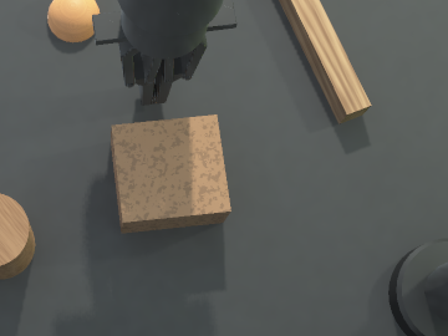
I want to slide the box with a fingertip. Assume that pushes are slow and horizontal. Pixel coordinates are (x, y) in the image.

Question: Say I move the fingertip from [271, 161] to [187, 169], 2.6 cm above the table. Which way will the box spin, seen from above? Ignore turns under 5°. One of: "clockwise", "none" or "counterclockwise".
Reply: none
